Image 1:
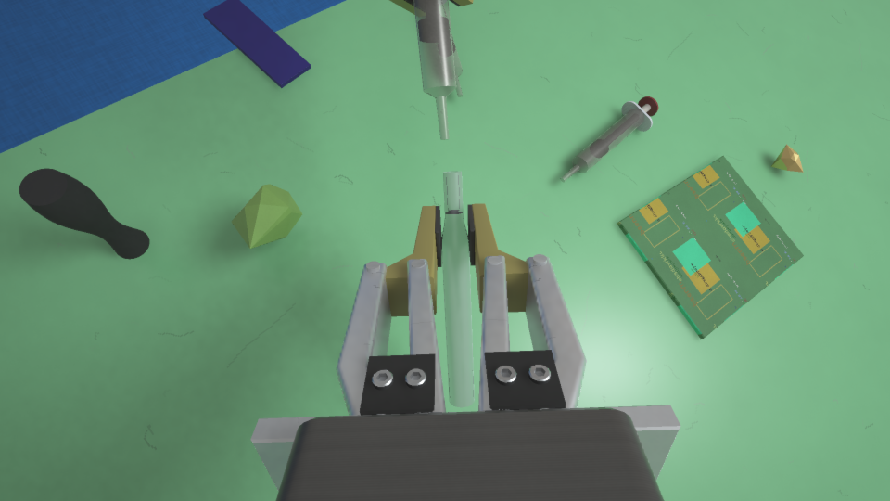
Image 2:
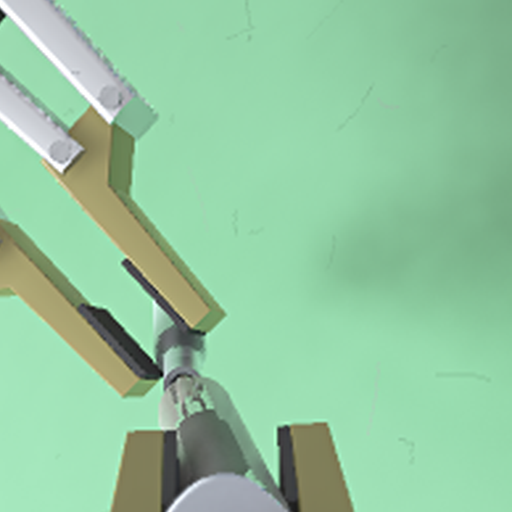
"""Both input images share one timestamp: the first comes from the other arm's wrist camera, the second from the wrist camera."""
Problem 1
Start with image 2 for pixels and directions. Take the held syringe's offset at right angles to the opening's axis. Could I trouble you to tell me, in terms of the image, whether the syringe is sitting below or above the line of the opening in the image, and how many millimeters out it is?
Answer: Above, 4 mm
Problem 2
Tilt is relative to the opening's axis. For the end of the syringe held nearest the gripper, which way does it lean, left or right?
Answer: right
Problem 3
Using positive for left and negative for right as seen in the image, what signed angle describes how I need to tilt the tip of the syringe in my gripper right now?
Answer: -5°
